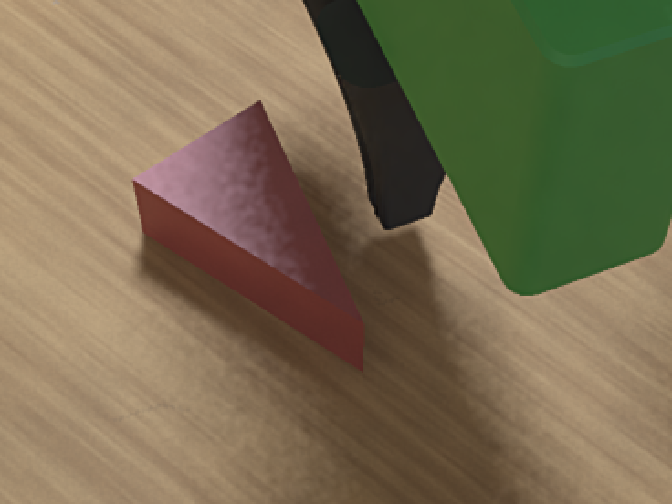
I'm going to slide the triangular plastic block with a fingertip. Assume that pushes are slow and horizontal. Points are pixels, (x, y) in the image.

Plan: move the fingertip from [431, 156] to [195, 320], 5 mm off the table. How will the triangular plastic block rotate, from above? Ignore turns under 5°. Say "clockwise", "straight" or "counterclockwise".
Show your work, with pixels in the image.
In the image, it goes mostly left.
The center of mass is at [253, 225]. Projected to the push's height, it's at [254, 239].
The push's line passes below the center of mass.
Pushing left, below the center of mass, turns it clockwise.
Answer: clockwise
